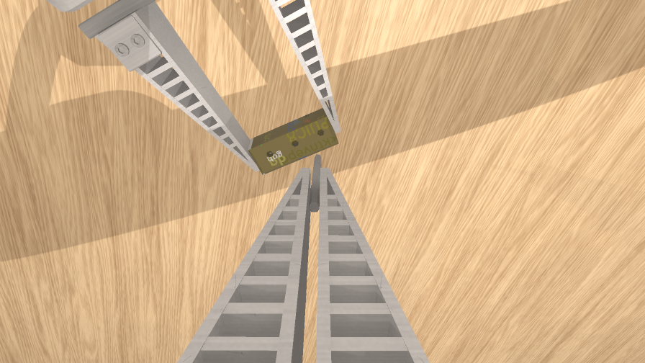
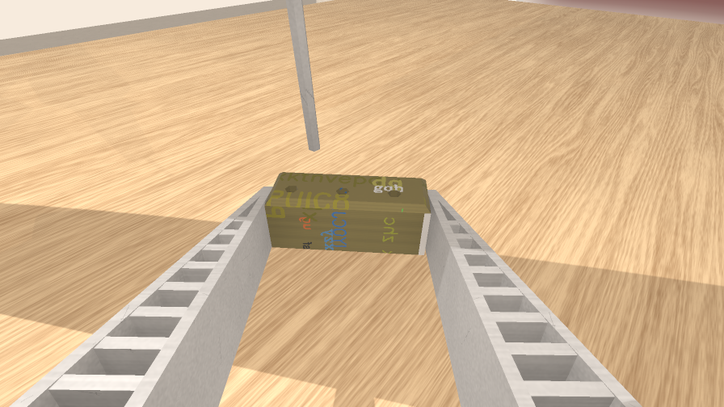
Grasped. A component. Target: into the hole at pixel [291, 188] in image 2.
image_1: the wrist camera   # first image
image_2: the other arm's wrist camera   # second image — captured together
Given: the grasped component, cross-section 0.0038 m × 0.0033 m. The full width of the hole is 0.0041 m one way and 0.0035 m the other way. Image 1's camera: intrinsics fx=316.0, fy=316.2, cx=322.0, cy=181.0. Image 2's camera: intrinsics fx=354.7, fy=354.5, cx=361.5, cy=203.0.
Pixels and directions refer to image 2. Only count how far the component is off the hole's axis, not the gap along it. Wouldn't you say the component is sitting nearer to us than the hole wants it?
No
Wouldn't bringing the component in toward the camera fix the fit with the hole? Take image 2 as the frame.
Yes
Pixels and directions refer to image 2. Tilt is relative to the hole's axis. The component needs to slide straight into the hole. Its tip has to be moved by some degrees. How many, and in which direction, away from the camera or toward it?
14 degrees, toward the camera.
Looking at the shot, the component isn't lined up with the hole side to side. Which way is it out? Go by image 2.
Right
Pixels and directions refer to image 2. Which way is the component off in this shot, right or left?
It's off to the right.
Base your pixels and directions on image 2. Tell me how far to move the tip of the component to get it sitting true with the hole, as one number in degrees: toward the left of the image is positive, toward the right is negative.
3°
